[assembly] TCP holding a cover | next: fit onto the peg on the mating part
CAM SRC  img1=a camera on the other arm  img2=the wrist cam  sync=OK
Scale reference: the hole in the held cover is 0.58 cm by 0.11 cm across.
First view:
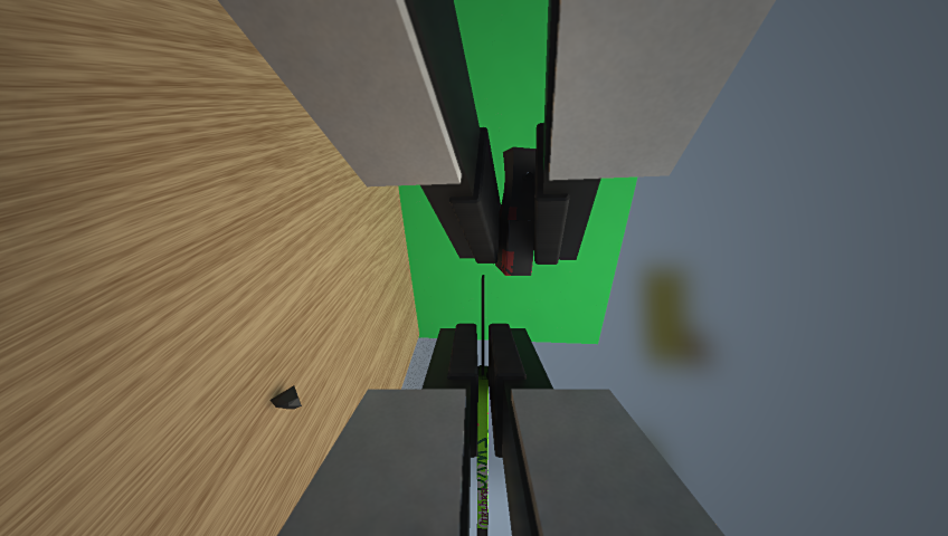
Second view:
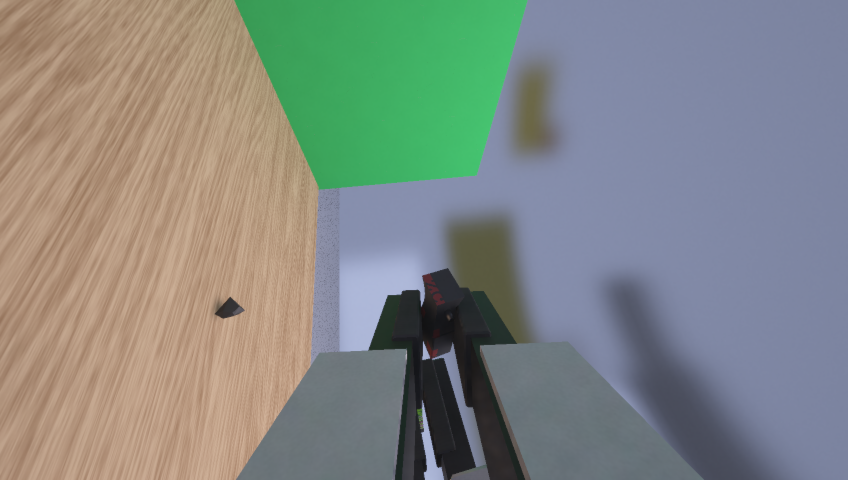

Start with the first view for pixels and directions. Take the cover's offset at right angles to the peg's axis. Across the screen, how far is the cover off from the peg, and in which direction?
9.8 mm to the right

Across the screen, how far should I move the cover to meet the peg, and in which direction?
9.8 mm to the left

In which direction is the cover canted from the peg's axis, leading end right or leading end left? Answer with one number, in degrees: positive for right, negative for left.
-3.6

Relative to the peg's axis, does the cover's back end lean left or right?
Right

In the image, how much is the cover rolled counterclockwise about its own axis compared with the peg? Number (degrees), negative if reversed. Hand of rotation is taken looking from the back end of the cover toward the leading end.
13.3

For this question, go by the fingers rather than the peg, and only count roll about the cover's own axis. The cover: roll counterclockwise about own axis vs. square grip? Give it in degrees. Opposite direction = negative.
20.5

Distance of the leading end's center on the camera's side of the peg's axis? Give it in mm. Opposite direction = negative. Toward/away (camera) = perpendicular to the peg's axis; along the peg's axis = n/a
-6.4

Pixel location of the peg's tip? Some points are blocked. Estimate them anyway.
x=483, y=276

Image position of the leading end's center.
x=512, y=270

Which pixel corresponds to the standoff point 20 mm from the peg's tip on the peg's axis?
x=483, y=214

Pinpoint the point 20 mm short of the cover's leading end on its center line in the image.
x=517, y=211

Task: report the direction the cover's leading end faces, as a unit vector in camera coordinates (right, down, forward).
[-0.06, 0.97, 0.23]

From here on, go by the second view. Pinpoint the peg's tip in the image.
x=413, y=359

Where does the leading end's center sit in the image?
x=434, y=340

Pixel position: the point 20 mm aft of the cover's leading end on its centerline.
x=438, y=315

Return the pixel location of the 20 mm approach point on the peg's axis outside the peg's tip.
x=411, y=336

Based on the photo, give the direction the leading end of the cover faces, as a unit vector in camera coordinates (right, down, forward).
[-0.05, 0.72, 0.69]

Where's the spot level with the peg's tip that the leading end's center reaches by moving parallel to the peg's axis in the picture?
x=434, y=341

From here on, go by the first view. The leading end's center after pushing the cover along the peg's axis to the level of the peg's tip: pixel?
x=512, y=272

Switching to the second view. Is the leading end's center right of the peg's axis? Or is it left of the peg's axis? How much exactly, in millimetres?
9.0 mm right

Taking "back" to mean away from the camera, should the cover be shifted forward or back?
forward

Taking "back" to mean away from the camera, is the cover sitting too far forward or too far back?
too far back
